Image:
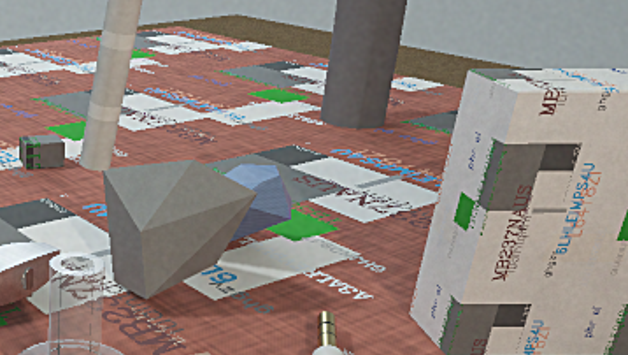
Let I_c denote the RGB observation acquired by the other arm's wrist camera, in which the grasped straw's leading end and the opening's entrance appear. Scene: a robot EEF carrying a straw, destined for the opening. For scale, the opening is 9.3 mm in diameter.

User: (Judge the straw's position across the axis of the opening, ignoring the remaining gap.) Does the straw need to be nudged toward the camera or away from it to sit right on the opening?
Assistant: Away from it
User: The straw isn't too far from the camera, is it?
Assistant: No, it isn't.
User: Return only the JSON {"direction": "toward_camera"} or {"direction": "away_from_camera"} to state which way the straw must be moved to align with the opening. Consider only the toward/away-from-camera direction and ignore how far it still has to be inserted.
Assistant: {"direction": "away_from_camera"}
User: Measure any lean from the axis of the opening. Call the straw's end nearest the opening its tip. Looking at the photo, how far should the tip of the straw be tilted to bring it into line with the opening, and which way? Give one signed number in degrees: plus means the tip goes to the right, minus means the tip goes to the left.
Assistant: 8°
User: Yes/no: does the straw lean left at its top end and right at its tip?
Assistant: no
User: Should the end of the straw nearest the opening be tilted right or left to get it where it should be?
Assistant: right
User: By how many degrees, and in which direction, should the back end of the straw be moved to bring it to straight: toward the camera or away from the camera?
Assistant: 3°, away from the camera
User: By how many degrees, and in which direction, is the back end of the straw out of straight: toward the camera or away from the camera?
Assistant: 3°, toward the camera
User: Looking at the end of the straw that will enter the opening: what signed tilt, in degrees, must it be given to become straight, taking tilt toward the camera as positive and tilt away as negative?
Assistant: 3°
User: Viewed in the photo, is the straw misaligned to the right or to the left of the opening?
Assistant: Right
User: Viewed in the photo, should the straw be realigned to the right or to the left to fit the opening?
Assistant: Left
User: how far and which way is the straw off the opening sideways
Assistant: 4 mm right
